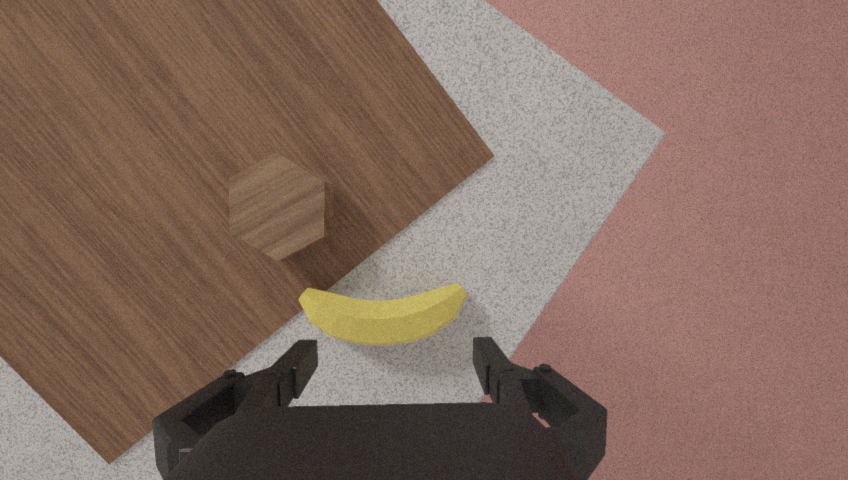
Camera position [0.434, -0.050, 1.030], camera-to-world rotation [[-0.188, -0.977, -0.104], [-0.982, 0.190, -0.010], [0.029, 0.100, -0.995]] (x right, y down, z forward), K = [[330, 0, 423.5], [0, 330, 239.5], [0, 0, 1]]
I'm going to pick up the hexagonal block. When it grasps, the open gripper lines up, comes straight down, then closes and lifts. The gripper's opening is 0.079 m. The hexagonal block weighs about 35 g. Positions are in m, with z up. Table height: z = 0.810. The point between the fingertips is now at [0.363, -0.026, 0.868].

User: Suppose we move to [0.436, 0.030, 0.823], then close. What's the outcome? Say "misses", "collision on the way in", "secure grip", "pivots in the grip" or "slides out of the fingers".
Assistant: secure grip

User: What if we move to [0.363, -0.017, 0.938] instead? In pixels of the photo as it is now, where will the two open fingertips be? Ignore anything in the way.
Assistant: [219, 462] and [483, 455]

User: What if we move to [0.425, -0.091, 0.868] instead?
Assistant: [419, 208] and [578, 207]

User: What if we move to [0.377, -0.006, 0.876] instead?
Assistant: [263, 341] and [429, 338]

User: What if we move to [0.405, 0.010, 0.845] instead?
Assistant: [249, 277] and [390, 275]
